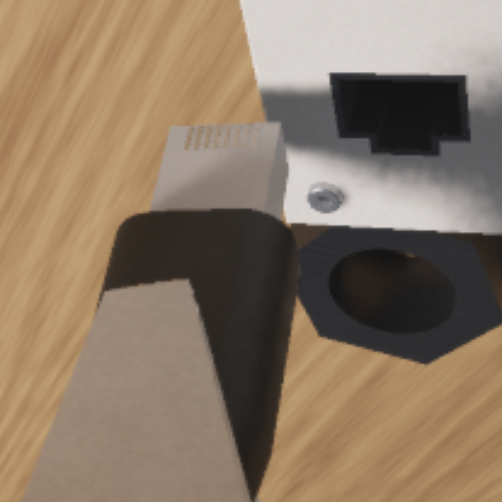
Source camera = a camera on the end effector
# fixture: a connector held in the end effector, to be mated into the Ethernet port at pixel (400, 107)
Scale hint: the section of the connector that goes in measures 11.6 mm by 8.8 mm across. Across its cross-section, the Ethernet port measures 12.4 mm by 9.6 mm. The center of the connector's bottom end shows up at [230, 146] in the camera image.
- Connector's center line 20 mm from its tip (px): [201, 287]
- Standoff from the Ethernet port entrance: 7 mm
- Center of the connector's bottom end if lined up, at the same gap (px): [387, 157]
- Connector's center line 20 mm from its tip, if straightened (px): [181, 291]
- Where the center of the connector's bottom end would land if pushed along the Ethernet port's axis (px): [247, 98]
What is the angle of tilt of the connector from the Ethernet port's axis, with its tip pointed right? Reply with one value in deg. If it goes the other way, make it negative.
-5.2
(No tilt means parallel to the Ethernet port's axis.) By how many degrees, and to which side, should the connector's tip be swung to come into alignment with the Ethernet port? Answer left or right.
5.2 degrees, right
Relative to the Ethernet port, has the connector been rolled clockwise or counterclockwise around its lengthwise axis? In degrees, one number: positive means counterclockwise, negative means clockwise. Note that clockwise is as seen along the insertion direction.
0.0
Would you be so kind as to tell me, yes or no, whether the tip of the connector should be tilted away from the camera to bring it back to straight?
No
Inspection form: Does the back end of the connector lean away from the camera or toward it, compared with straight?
The back end leans 3.7° toward the camera.
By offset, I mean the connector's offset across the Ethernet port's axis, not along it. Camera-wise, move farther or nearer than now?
Nearer
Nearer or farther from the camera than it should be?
farther
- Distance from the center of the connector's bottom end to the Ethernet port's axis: 17 mm
